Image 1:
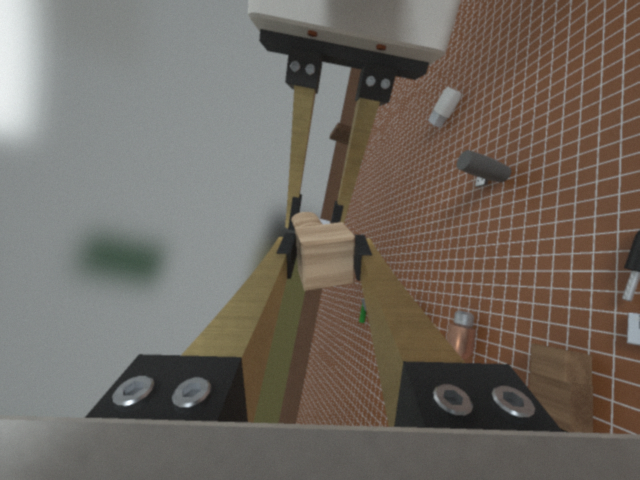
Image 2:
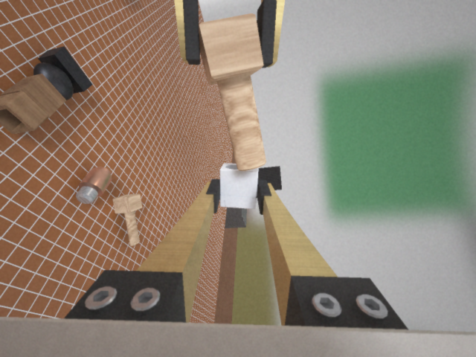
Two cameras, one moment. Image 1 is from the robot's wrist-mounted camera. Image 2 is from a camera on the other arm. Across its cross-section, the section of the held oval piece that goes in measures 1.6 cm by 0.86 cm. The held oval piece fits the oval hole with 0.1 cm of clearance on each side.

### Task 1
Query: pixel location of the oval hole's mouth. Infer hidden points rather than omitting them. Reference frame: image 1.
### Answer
[311, 237]

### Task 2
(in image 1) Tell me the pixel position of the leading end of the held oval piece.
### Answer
[304, 218]

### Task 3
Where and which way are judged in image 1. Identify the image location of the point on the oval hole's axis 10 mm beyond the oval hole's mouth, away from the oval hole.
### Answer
[310, 243]

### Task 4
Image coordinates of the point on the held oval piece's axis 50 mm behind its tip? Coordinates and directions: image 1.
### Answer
[322, 250]

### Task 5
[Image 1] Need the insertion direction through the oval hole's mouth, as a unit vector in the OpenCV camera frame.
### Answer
[0.02, -0.34, 0.94]

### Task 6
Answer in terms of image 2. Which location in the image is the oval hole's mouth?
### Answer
[239, 167]

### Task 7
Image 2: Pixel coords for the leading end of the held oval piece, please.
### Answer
[252, 167]

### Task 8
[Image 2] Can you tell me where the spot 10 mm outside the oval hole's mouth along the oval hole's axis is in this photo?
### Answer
[240, 150]

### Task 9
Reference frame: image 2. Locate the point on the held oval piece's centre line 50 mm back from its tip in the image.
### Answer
[230, 64]

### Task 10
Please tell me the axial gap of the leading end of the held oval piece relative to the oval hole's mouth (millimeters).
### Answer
3.9 mm

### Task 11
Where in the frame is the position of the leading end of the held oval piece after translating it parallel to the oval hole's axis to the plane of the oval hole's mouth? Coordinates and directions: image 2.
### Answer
[252, 174]

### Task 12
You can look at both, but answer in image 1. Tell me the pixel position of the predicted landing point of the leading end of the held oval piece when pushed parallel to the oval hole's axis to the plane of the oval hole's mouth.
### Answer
[304, 216]

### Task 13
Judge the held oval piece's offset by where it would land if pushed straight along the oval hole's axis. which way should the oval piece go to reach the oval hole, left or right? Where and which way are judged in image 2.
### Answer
left

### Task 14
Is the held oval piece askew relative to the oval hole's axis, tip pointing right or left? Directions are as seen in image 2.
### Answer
right

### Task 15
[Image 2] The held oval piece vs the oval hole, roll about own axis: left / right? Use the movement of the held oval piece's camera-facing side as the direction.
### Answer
right

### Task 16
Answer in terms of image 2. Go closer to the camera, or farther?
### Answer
Farther.

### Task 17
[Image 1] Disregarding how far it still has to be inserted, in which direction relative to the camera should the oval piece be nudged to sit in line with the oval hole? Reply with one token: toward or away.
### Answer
away

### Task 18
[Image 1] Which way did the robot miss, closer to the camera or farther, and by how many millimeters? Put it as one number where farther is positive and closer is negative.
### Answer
-13.0 mm

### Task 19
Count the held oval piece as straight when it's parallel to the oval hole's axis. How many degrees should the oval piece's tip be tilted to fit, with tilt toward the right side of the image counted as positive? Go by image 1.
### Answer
13.8°

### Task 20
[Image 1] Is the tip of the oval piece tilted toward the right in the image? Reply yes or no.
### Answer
no

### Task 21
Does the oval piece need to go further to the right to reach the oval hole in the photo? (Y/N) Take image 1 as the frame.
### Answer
Y

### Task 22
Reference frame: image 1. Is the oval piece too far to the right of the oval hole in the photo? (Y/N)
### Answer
N
